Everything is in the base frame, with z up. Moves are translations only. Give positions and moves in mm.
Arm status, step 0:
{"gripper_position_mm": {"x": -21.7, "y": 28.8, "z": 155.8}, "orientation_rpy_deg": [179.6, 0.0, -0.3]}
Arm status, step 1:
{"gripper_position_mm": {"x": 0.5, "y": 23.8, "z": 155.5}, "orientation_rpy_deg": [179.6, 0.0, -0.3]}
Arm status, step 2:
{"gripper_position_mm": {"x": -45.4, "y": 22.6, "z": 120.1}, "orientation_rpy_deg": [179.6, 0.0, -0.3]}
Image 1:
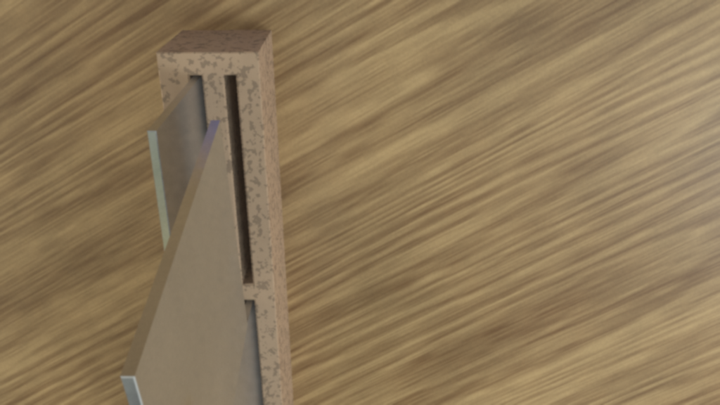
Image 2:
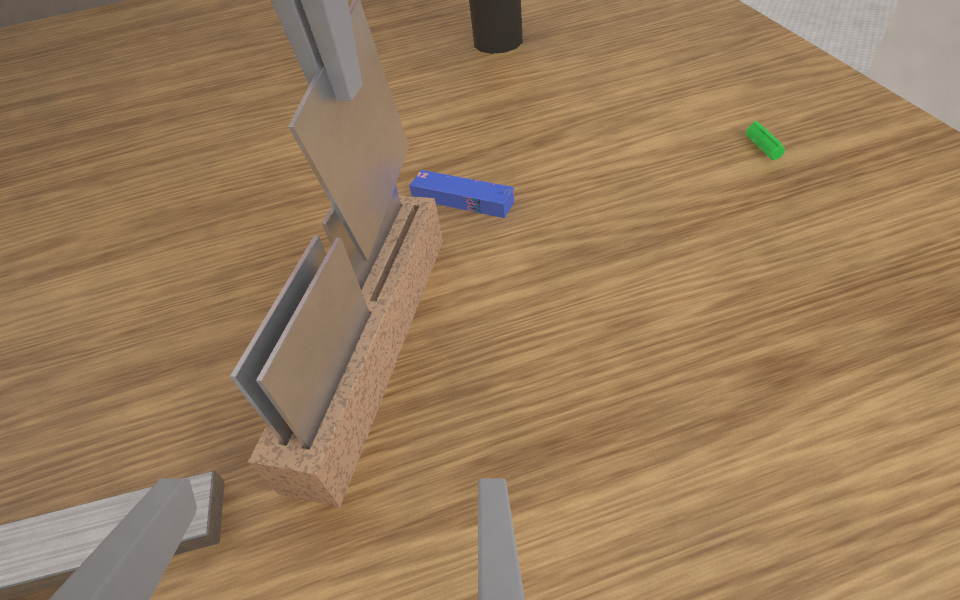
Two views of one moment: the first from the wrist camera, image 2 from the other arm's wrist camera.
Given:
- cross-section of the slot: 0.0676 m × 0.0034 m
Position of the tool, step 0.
{"x": -21.7, "y": 28.8, "z": 155.8}

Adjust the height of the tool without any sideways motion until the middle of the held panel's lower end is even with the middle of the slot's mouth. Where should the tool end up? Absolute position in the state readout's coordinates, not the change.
{"x": -45.4, "y": 22.6, "z": 89.9}

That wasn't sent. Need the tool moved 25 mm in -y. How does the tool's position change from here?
{"x": 0.0, "y": -25.0, "z": 0.0}
